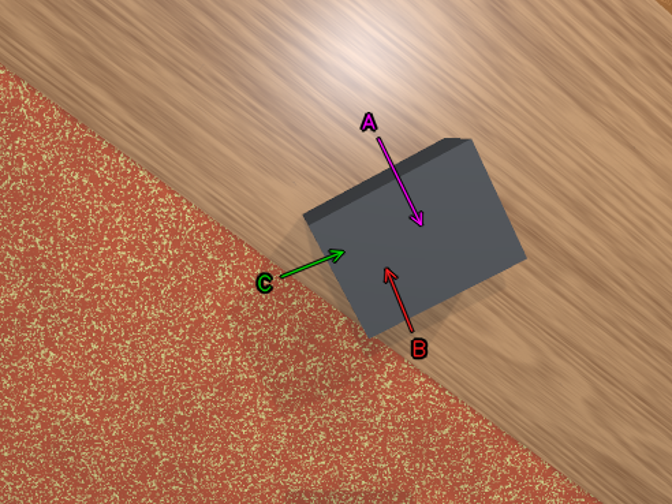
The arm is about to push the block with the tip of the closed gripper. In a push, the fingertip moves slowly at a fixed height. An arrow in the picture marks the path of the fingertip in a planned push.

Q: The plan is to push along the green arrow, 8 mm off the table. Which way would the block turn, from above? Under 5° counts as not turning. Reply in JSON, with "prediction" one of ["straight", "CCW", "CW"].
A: {"prediction": "straight"}
